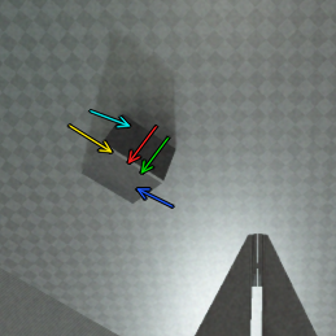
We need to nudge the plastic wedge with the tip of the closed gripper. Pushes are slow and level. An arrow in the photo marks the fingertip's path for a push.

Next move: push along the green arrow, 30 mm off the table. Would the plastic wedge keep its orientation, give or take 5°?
No
